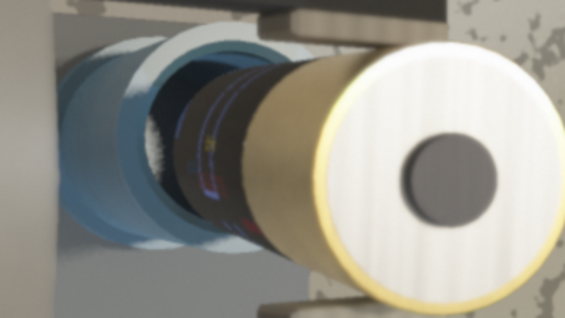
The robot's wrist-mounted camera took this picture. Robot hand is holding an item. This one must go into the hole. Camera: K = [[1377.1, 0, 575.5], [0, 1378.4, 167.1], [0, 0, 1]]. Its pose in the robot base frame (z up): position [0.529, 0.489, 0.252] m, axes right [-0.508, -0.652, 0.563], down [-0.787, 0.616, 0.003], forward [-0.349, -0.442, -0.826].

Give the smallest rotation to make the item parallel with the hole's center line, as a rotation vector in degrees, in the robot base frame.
[5, -1, 0]
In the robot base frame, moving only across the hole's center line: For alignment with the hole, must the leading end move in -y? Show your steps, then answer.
Move right ≈ 0.0 mm, along [-0.61, -0.78, 0.10]
Move down in the image ≈ -2.1 mm, along [-0.79, 0.62, 0.00]
y: 0.0 × -0.78 + -2.1 × 0.62 = -1.3 mm
Final answer: Yes
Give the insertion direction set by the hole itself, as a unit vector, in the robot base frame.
[-0.06, -0.08, -0.99]
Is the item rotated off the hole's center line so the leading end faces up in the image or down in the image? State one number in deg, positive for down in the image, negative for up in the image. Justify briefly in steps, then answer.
Leading end at x=261, y=152
50 mm back along its center line: x=375, y=168
If it were straight, that would be at x=412, y=147
The difference has a component of 21.8 px down in the image
At about 11.12 px/mm, that's 21.8 / 11.12 = 2.0 mm
Its back end leans asin(2.0 / 50) = 2° that way, so its leading end points up in the image
Final answer: -2
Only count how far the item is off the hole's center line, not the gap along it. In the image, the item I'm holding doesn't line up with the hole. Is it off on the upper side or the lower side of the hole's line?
lower
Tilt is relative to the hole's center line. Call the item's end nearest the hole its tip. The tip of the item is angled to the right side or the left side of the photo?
It is angled to the right side.
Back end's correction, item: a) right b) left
a
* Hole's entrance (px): x=236, y=137
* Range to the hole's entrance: 18.4 cm
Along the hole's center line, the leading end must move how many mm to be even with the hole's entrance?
Unclear from nearly end-on: roughly 0 to 14 mm. A look from the side would help.
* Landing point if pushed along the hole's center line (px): x=236, y=153
